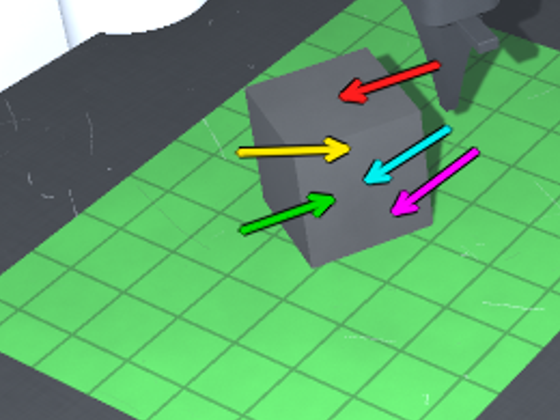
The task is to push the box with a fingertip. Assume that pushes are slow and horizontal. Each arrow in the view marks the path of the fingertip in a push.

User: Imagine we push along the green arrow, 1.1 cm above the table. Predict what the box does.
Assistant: It slides along with almost no turn.
